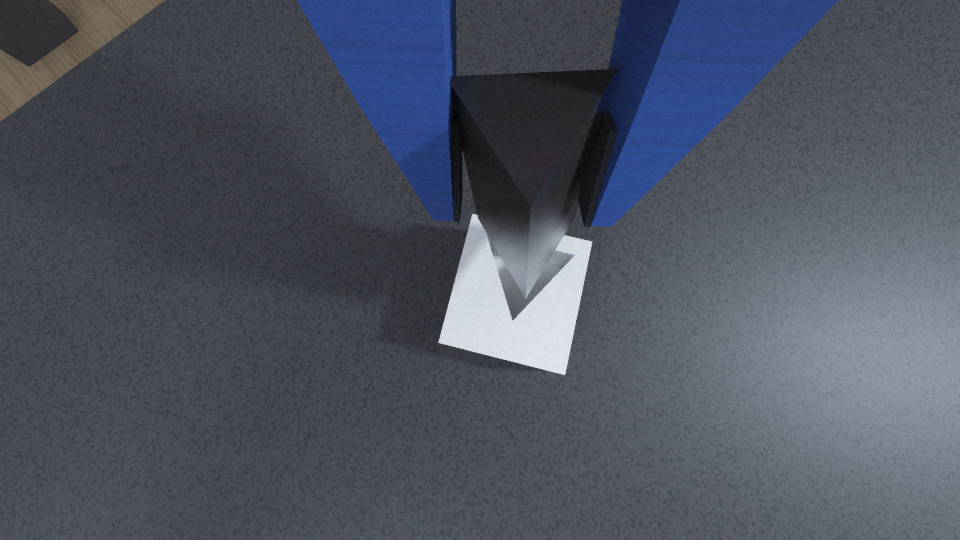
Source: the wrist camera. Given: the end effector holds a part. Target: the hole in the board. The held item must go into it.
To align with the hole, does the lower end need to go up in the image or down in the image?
Down

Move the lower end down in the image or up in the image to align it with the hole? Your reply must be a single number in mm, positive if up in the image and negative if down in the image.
-4.9

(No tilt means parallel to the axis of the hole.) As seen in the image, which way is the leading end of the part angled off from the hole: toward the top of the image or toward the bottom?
bottom

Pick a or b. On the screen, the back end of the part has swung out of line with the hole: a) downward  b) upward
b

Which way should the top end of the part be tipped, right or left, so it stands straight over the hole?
It should be tipped right.

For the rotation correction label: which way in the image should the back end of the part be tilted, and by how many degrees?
Right, 4°

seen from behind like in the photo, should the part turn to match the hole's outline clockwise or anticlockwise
clockwise

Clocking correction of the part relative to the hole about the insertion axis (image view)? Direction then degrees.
CW 12 deg

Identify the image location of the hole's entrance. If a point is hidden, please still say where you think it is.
(524, 269)

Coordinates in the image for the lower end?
(525, 243)

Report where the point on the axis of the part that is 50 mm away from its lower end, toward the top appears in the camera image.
(528, 162)

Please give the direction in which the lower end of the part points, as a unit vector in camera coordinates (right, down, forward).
[0.09, 0.31, 0.95]

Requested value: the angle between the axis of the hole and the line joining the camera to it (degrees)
12 deg

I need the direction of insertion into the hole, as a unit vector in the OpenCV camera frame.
[0.02, 0.19, 0.98]

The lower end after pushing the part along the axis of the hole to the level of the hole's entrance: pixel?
(521, 257)

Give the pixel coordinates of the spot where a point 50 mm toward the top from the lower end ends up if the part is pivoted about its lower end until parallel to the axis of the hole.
(545, 187)

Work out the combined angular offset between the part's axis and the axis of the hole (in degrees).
8 deg
